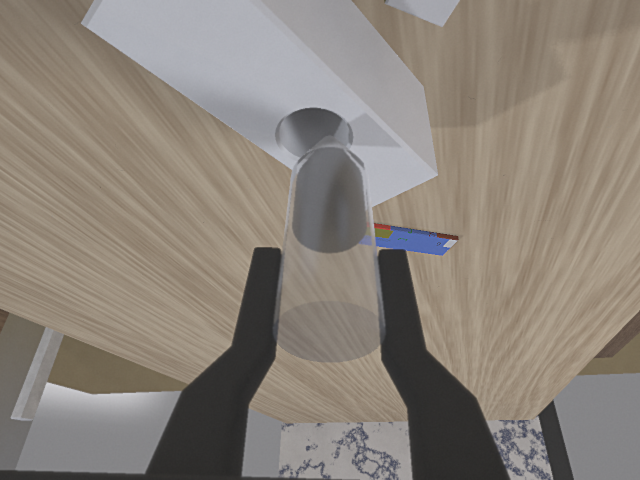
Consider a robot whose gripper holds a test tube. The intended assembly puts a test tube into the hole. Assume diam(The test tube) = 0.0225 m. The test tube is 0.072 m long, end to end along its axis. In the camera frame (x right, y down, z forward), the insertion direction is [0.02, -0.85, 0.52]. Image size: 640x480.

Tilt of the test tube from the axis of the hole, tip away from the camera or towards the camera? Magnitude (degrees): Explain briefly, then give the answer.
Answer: Tip at (329, 143)
50 mm back along its center line: (329, 255)
If it were straight, that would be at (327, 282)
The difference has a component of 21.9 px towards the camera
At about 1.85 px/mm, that's 21.9 / 1.85 = 11.8 mm
Its back end leans asin(11.8 / 50) = 14° that way, so its tip points away from the camera
Final answer: 14° away

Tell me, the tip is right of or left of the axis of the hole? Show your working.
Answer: Tip at (329, 143), hole at (314, 138)
Gap along the axis ≈ 1.8 mm
Pushed straight in, it lands at (329, 139)
Its miss has a component of 15.6 px right
Scale that way ≈ 3.06 px/mm
Offset = 15.6 / 3.06 = 5.1 mm
Final answer: right

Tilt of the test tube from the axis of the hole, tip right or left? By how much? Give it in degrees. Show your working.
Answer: Tip at (329, 143)
50 mm back along its center line: (329, 255)
If it were straight, that would be at (327, 282)
The difference has a component of 0.1 px right
At about 4.01 px/mm, that's 0.1 / 4.01 = 0.0 mm
Its back end leans asin(0.0 / 50) = 0° that way
Final answer: 0°
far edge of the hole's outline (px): (314, 162)
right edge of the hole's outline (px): (349, 139)
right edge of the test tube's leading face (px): (338, 143)
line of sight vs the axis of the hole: 45°
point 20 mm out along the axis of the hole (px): (312, 186)
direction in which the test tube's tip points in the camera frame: [0.02, -0.70, 0.71]
